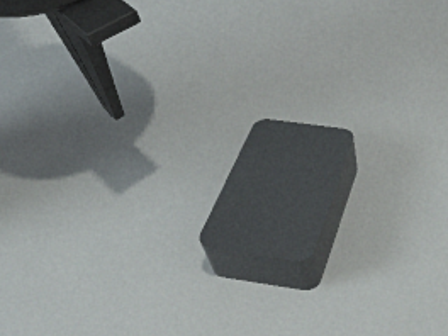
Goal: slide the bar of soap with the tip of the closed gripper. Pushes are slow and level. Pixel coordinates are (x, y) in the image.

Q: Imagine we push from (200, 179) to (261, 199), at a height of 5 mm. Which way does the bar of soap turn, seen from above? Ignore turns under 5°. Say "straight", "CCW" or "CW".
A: straight
